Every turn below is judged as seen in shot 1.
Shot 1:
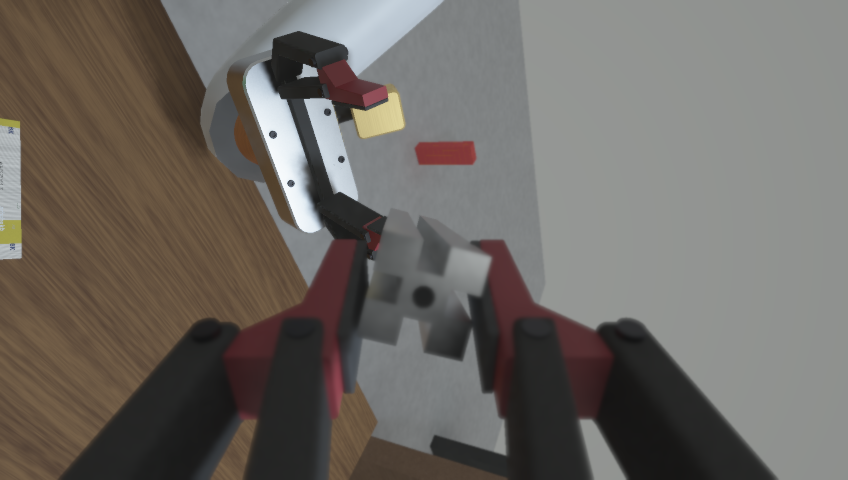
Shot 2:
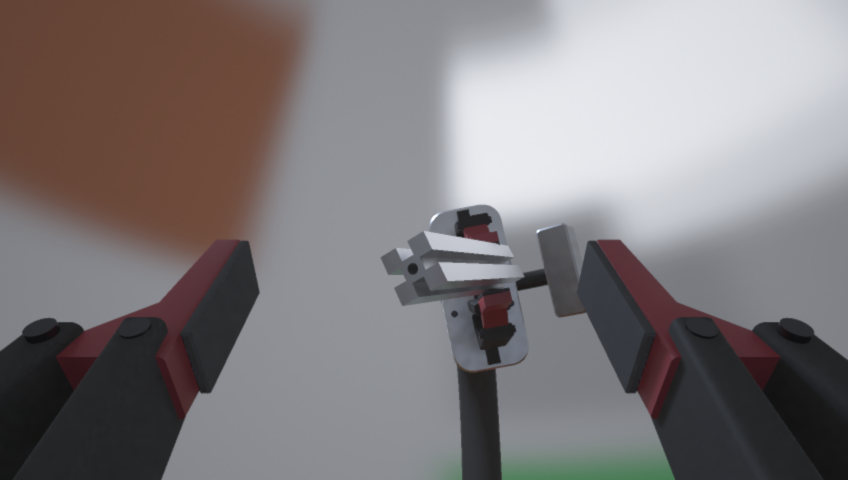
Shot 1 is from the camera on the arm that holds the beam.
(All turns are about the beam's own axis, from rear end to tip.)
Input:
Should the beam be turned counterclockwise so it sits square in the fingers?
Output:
yes
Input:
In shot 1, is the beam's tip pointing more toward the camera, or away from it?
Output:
away
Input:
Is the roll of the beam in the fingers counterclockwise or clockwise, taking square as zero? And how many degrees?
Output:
14 degrees clockwise
